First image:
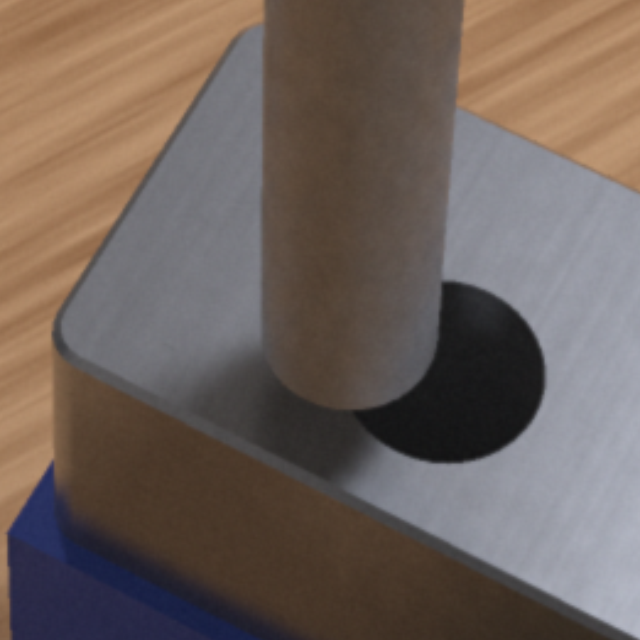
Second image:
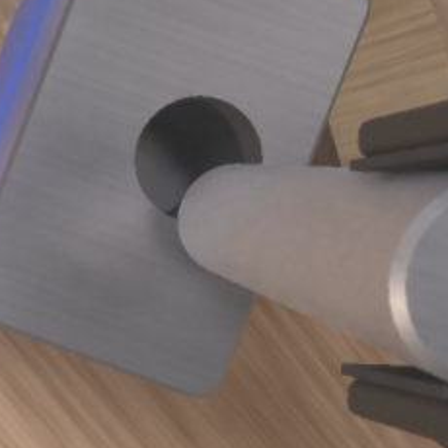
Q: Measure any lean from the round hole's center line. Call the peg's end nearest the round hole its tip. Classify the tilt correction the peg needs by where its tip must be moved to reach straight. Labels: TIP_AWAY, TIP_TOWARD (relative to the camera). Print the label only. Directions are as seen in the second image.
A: TIP_TOWARD
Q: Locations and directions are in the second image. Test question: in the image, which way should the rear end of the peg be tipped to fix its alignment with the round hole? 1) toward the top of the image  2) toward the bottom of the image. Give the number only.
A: 1
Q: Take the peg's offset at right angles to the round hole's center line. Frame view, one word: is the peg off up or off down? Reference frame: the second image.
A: down
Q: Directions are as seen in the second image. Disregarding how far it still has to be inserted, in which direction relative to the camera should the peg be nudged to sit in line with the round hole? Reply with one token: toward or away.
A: toward
